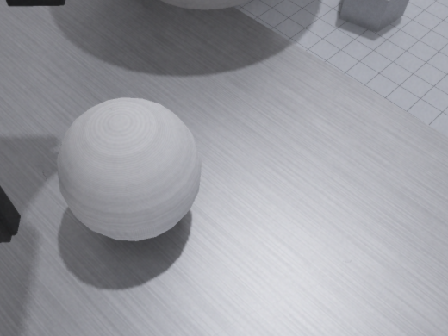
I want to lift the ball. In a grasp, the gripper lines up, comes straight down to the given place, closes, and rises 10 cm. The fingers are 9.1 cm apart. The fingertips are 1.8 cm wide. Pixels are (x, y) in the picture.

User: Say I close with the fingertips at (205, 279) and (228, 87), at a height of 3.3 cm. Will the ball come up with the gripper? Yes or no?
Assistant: No
